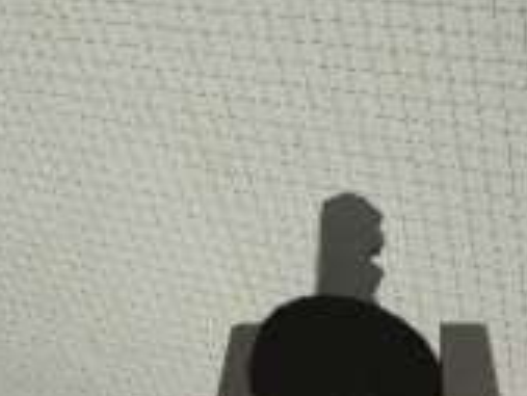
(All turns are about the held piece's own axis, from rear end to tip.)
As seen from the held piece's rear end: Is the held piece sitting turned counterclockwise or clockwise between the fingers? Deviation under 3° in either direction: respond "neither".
clockwise
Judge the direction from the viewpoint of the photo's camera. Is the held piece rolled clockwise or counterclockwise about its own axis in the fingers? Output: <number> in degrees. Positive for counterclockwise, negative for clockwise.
-18.2
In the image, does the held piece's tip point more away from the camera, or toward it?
away
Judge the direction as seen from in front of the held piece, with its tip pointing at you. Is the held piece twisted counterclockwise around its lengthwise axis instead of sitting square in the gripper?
yes
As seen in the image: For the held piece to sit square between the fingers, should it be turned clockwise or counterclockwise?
counterclockwise
